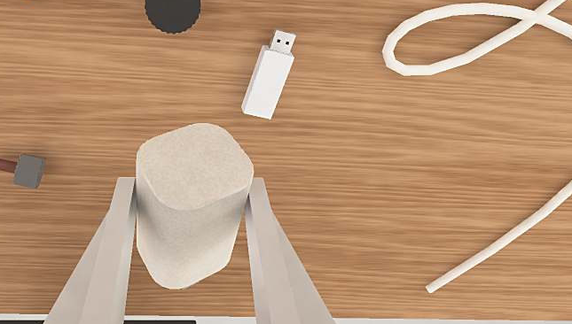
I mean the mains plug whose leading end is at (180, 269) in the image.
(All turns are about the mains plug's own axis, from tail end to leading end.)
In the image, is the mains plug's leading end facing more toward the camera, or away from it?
Away

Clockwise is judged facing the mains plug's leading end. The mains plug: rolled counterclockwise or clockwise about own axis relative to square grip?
Clockwise
